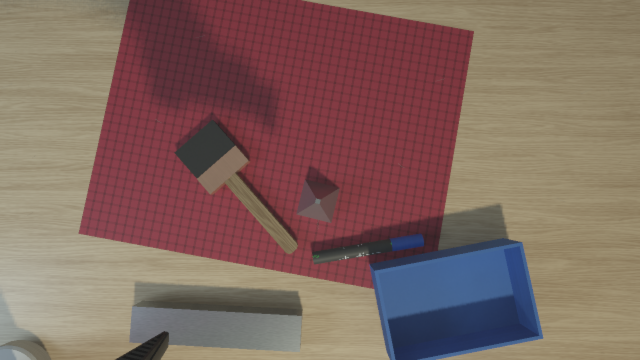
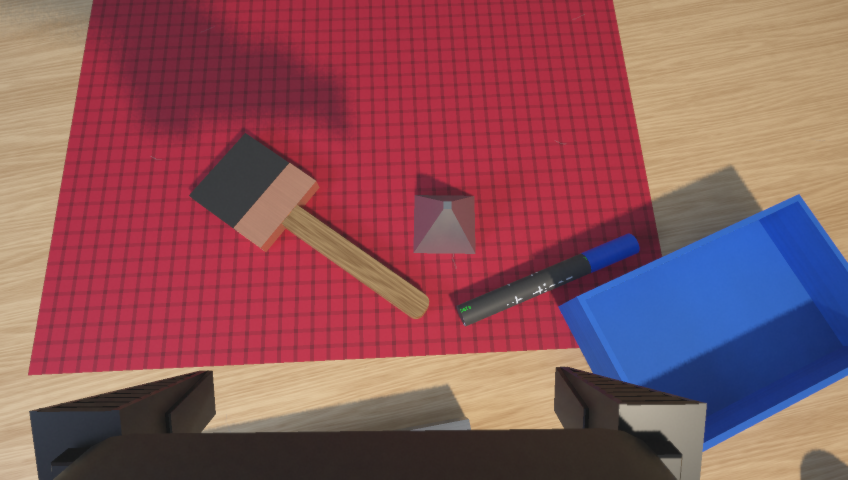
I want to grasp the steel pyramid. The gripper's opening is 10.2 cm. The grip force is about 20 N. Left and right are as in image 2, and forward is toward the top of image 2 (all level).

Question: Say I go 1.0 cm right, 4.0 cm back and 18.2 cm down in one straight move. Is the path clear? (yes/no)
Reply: no
